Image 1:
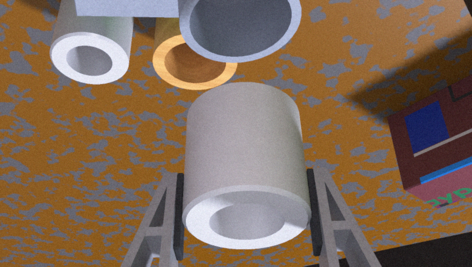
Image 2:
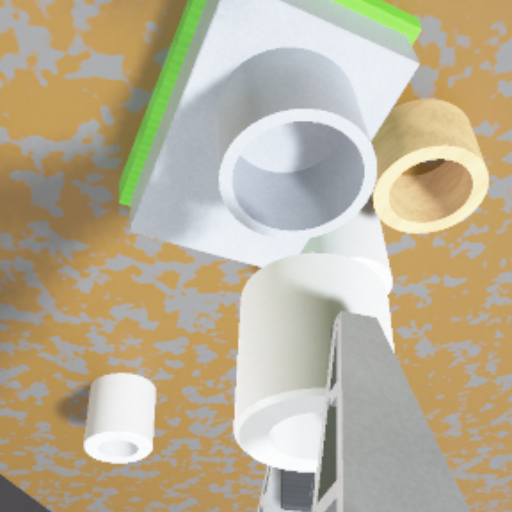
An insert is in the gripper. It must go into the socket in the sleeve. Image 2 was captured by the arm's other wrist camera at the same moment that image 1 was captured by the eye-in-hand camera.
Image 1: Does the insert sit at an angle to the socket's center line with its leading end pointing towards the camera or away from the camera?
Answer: Away
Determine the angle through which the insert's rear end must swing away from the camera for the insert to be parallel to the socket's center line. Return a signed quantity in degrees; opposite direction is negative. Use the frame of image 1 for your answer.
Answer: 5
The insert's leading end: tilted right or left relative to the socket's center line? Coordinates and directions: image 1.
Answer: Right
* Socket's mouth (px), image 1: (240, 22)
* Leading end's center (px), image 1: (243, 120)
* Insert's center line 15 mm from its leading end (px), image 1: (245, 170)
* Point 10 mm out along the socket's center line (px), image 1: (245, 48)
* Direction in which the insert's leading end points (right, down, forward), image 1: [-0.02, -0.79, 0.61]
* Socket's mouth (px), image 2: (298, 179)
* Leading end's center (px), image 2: (314, 303)
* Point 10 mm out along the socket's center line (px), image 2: (304, 209)
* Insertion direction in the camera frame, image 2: [-0.13, -0.74, 0.66]
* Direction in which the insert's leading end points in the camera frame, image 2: [-0.02, -0.79, 0.61]
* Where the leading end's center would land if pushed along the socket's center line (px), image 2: (294, 192)
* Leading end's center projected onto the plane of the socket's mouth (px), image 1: (228, 23)
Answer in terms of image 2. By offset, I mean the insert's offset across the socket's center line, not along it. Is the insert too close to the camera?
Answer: No.
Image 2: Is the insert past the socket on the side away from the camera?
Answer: Yes
